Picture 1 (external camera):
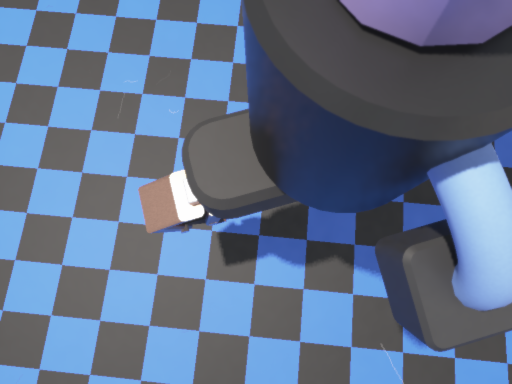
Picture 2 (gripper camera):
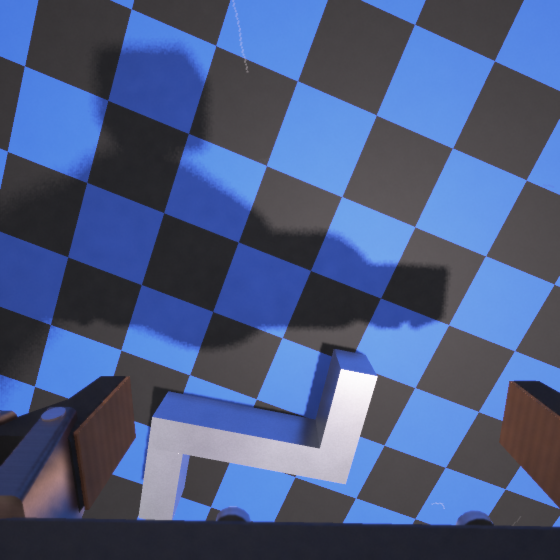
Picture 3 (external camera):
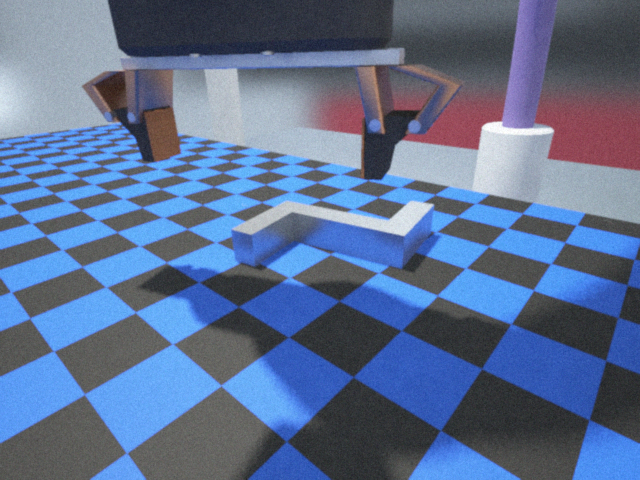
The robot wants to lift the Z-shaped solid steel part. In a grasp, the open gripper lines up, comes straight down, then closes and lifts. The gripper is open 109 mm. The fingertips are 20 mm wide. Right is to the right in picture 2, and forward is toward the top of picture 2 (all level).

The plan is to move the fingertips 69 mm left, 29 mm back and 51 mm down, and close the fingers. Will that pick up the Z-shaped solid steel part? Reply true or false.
false
